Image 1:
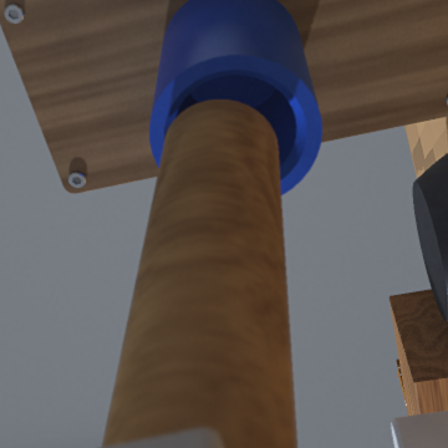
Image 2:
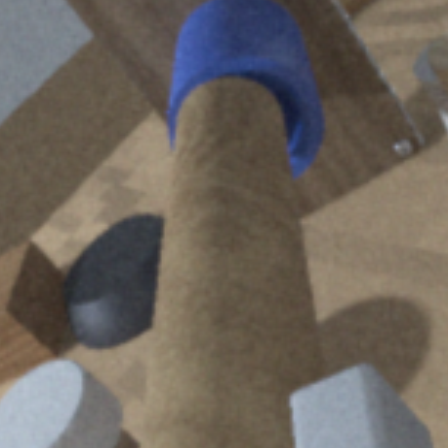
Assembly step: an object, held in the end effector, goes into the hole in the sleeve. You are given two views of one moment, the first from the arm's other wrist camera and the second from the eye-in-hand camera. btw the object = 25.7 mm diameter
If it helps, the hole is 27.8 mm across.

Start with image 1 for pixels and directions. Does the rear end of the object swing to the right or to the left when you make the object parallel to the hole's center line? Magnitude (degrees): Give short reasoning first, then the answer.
Tip at (220, 151)
50 mm back along its center line: (210, 290)
If it were straight, that would be at (222, 292)
The difference has a component of 11.3 px to the left
At about 5.9 px/mm, that's 11.3 / 5.9 = 1.9 mm
Its rear end leans asin(1.9 / 50) = 2° that way, so its tip points to the right
So: right, 2°
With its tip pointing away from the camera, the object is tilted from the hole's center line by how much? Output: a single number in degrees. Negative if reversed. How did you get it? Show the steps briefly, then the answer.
If it were straight, the object would be seen about 29° from end-on
It's seen about 28° from end-on
Its rear end leans 29 - 28 = 1° nearer to the camera, so its tip points further from the camera
So: 1
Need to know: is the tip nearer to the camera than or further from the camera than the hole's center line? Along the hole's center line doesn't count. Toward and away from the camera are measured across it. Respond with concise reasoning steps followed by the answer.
Image 1: tip at (220, 151), hole at (234, 135)
Image 2: tip at (230, 125), hole at (246, 129)
Let g be the gap along the axis, d the offset away from image 1's camera, and s the offset to the right in image 1
s ≈ -3.3 mm
In image 1 it looks 3.3 mm out along the axis: 0.46 g + 0.89 d + 0.02 s = 3.3
In image 2 it looks -3.8 mm across the axis (right is positive): -0.95 d + 0.3 s = -3.8
Solving: g = 1.6 mm, d = 3.0 mm
So: further
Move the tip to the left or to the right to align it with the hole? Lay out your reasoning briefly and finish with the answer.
Tip at (220, 151), hole at (234, 135)
Gap along the axis ≈ 1.7 mm
Pushed straight in, it lands at (220, 147)
Its miss has a component of 14.7 px to the left
Scale that way ≈ 4.46 px/mm
Offset = 14.7 / 4.46 = 3.3 mm
So: right
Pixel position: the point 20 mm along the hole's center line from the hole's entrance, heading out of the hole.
(236, 181)
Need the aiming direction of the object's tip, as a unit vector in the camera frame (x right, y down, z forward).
[0.11, -0.50, 0.86]
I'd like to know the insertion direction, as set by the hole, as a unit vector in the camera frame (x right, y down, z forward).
[0.07, -0.51, 0.86]
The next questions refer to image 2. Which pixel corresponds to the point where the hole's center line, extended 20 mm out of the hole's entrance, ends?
(249, 171)
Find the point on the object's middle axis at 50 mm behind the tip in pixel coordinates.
(233, 243)
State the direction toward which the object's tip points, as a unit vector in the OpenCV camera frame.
[0.01, -0.42, 0.91]
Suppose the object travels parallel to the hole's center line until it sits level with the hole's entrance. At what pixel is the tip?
(230, 122)
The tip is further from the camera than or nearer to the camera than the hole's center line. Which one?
nearer
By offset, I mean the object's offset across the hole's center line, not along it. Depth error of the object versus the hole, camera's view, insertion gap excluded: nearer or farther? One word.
nearer
